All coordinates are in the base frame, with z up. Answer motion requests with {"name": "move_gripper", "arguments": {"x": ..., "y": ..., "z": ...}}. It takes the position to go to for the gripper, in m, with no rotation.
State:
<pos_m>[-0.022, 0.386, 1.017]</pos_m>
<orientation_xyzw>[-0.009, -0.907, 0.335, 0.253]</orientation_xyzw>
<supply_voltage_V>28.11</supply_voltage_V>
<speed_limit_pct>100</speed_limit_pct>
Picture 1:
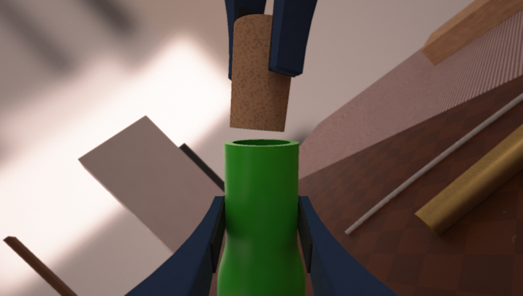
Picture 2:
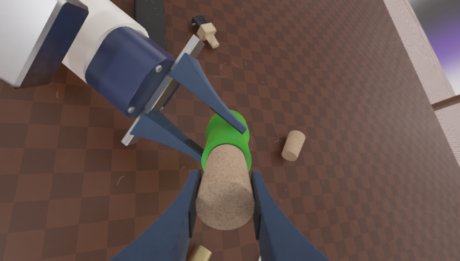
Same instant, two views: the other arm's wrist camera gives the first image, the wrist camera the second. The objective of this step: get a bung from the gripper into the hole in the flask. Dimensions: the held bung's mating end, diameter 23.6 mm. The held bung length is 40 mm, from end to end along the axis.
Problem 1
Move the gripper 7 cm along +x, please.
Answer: {"name": "move_gripper", "arguments": {"x": 0.048, "y": 0.386, "z": 1.017}}
